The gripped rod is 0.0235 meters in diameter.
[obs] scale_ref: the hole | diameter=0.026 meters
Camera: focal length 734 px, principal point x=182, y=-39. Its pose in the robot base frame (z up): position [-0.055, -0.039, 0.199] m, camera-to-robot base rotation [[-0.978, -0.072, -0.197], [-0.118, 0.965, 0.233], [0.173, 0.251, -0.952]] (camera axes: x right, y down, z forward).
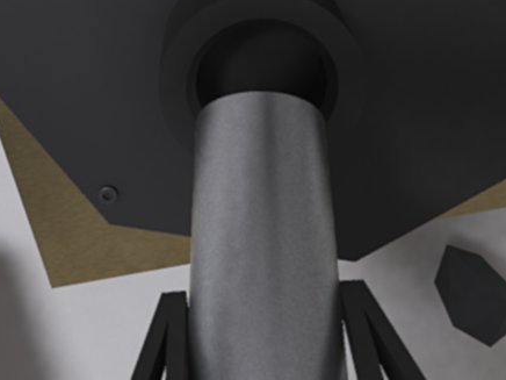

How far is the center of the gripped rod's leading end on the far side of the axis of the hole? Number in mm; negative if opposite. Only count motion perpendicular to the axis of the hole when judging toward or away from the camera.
1.9
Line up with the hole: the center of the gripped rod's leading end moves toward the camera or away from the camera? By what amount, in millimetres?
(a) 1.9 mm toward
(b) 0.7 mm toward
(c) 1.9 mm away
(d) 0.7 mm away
a
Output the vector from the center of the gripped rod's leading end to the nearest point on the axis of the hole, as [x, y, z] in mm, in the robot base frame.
[-0.9, -2.3, 0.3]
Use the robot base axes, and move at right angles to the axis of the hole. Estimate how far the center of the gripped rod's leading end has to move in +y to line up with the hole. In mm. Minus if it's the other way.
-2.3
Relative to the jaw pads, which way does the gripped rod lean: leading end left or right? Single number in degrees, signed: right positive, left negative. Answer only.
4
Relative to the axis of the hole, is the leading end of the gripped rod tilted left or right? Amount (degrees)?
right, 7 deg
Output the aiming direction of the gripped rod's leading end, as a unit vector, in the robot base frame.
[-0.12, -0.57, -0.81]
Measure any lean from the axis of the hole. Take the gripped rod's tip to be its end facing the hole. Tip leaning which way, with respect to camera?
Toward the camera.
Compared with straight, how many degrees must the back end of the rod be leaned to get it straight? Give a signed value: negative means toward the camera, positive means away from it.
-30°
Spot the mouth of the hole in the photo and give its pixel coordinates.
x=261, y=89
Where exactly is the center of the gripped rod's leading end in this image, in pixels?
x=259, y=125
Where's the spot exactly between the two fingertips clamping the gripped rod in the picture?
x=262, y=296
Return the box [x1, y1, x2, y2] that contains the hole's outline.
[195, 28, 328, 147]
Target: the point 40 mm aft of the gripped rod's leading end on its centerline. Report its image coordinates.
x=266, y=369
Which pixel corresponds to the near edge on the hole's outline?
x=252, y=28
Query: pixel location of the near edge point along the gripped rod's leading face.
x=249, y=92
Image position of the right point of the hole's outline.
x=328, y=79
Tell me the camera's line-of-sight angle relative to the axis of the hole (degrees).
28 deg
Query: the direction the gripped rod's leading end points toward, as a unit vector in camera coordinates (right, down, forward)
[0.05, -0.75, 0.66]
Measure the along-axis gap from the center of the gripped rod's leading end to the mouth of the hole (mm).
10.2 mm
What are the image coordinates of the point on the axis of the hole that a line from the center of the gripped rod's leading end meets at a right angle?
x=266, y=115
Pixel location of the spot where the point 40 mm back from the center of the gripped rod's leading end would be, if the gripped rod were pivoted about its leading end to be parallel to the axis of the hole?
x=283, y=282
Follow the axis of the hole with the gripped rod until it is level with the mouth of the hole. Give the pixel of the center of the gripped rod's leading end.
x=255, y=99
